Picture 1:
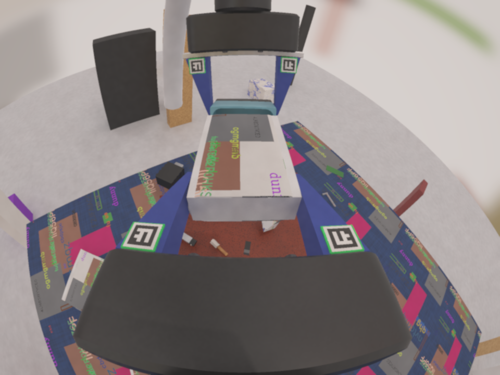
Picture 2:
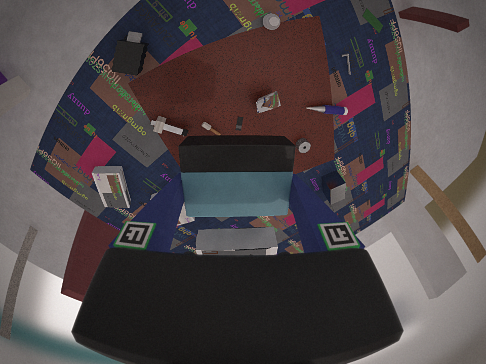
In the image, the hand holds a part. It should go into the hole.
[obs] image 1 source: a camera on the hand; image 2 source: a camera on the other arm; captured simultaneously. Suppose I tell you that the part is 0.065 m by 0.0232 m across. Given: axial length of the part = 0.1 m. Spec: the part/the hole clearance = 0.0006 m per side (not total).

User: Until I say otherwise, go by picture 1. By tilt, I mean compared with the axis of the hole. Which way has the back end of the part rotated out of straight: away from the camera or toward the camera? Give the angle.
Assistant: Away from the camera, 11°
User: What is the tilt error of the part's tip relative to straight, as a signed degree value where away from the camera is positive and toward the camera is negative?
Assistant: -11°
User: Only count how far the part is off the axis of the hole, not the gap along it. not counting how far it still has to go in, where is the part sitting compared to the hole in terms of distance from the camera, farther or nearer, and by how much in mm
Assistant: nearer, 2 mm
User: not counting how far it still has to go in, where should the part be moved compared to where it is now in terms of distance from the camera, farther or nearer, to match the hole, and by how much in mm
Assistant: farther, 2 mm
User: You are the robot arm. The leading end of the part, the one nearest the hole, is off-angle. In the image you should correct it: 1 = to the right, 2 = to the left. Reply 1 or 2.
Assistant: 1
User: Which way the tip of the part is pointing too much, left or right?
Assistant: It points too much to the left.
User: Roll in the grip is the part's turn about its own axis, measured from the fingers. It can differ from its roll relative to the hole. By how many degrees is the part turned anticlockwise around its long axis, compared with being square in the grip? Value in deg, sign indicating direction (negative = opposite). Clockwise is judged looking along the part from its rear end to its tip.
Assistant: 0
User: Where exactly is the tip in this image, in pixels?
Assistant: x=241, y=125
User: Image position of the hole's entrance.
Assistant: x=242, y=119
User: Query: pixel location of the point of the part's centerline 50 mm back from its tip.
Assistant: x=242, y=156
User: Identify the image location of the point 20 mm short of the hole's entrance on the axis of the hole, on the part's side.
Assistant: x=242, y=124
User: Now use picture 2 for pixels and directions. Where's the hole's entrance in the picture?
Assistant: x=236, y=206
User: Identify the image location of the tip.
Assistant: x=235, y=238
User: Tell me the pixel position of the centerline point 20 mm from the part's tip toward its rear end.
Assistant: x=236, y=252
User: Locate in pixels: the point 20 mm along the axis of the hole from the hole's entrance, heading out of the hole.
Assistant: x=236, y=227
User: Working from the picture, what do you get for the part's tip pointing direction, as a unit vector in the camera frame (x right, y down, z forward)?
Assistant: [0.00, -0.81, -0.58]
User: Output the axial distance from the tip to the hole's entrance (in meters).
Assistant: 0.030 m
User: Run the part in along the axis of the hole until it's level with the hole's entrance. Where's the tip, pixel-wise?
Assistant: x=235, y=207
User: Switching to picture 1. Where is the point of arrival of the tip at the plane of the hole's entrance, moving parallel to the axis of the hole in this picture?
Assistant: x=242, y=117
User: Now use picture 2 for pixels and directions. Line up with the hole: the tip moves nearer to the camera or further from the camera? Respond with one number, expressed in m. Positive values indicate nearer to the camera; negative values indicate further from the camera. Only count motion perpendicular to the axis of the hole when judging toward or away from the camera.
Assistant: -0.003
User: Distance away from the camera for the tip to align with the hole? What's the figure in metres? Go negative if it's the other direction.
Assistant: 0.003
